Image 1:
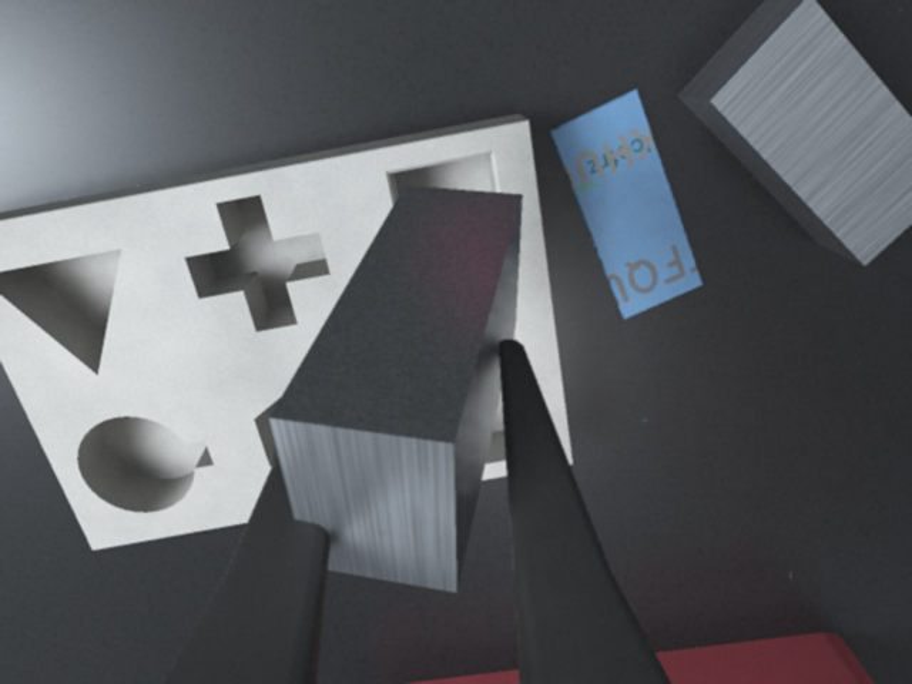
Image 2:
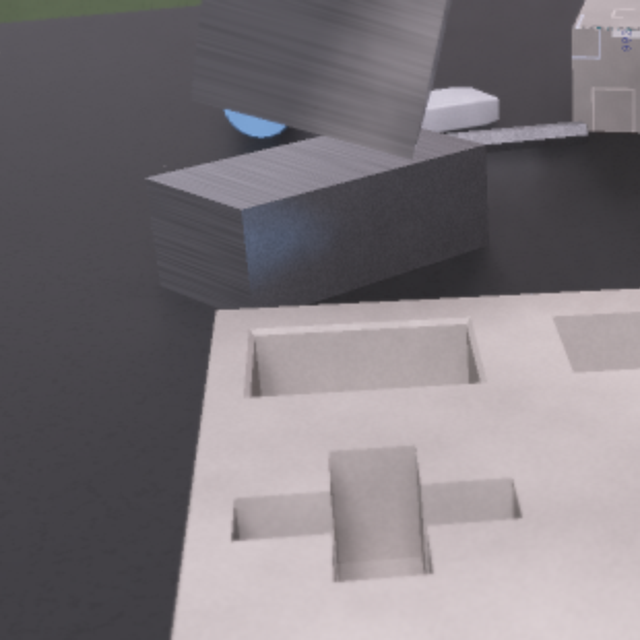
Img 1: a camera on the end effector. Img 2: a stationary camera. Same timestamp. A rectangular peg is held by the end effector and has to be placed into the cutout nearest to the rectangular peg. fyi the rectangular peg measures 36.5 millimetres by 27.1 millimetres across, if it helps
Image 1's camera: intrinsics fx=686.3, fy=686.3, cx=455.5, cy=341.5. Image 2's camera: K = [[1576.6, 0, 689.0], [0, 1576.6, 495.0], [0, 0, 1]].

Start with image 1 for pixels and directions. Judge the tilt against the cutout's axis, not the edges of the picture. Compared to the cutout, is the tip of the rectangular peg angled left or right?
Right.
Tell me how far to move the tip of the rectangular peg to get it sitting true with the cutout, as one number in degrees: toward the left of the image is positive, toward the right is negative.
14°
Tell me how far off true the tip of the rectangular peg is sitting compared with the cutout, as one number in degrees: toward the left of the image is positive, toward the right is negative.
-14°
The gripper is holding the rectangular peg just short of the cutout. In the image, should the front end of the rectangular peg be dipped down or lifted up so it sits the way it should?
down
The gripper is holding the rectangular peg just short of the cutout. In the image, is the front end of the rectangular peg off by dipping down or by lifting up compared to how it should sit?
up
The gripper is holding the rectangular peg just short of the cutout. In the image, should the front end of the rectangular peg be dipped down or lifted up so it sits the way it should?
down
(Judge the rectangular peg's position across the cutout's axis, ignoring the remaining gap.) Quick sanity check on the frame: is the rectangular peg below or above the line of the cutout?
Above
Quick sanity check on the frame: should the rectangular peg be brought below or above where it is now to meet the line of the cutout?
Below
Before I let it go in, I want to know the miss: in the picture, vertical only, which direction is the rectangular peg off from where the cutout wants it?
Up
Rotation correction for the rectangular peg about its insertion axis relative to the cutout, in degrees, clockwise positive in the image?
-10
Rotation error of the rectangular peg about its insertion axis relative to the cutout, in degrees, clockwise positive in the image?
+10
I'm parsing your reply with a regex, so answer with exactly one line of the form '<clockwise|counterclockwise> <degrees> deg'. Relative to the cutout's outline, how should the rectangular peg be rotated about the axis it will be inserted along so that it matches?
counterclockwise 10 deg
